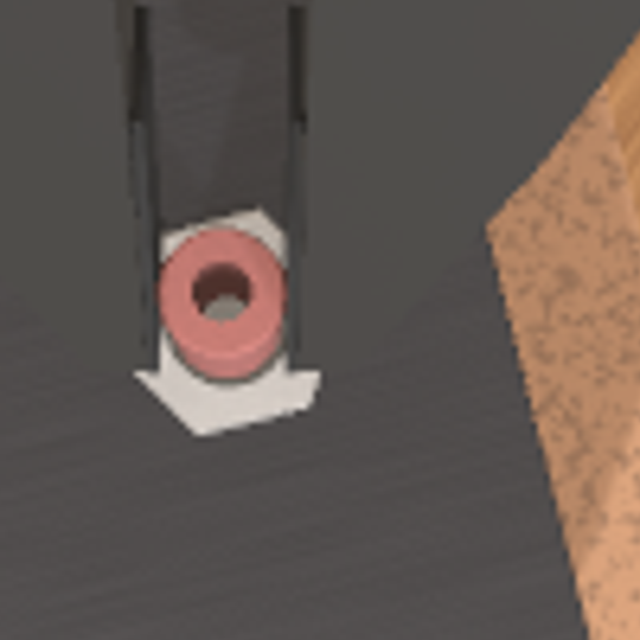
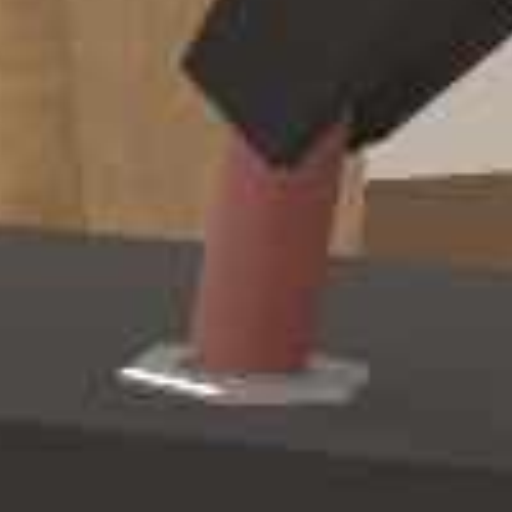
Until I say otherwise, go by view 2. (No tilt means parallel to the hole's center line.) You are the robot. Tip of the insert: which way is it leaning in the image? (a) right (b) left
b
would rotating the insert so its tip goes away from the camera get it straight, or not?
no
